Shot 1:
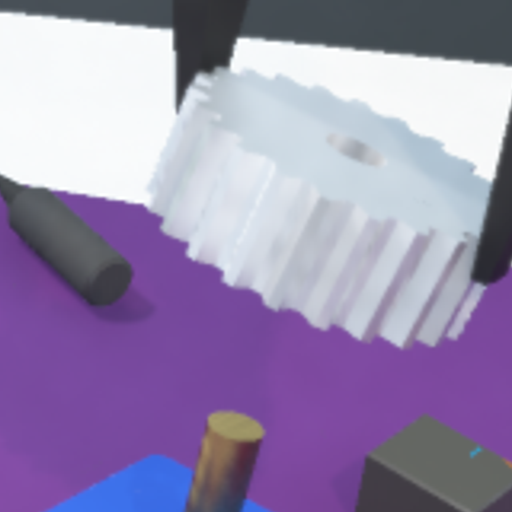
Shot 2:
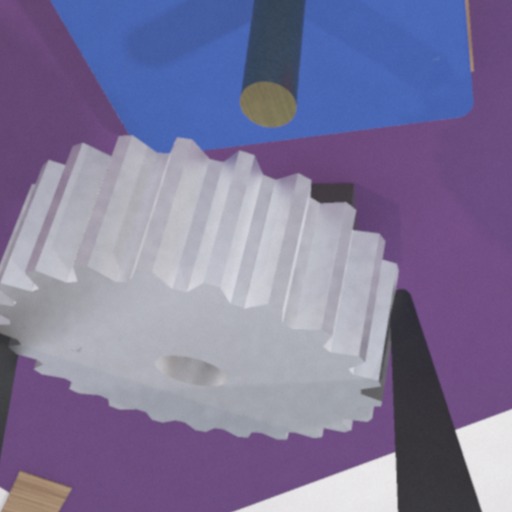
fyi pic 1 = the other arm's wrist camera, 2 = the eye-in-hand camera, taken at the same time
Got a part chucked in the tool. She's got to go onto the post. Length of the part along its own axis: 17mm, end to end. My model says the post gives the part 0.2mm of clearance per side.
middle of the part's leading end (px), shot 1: (305, 252)
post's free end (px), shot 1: (235, 426)
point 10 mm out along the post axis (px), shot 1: (250, 368)
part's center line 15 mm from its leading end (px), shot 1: (351, 159)
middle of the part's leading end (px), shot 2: (220, 261)
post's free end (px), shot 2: (268, 105)
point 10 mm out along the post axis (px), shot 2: (263, 151)
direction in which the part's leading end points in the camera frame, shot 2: [0.14, -0.91, 0.40]
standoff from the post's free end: 31.2 mm
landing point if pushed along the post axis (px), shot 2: (242, 104)
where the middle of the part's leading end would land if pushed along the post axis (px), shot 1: (254, 438)

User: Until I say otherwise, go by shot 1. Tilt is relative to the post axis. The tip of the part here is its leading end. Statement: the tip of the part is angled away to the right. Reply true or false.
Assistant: false

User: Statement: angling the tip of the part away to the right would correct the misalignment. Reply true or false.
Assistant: true

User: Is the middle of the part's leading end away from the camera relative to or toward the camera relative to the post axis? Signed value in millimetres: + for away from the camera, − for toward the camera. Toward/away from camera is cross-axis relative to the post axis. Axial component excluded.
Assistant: -2.4
